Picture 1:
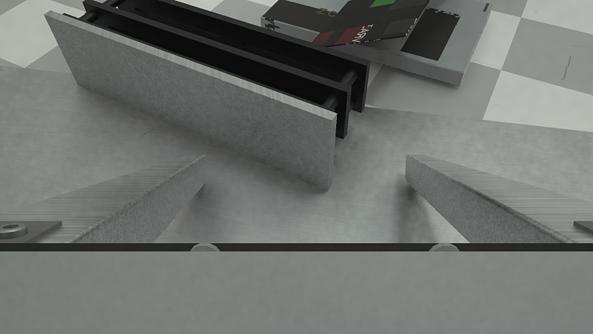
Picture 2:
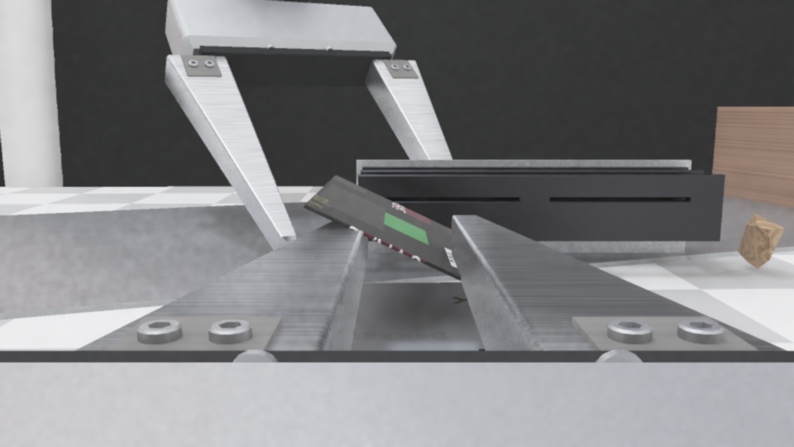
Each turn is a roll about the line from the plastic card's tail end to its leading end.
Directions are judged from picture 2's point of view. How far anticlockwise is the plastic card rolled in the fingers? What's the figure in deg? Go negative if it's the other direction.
-25
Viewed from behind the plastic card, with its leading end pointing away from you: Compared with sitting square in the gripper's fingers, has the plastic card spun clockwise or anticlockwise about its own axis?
Clockwise
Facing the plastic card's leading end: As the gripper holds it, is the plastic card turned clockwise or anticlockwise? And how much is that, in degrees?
Anticlockwise, 25°
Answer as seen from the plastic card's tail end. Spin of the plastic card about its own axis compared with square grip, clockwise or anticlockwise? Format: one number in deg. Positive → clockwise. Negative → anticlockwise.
25
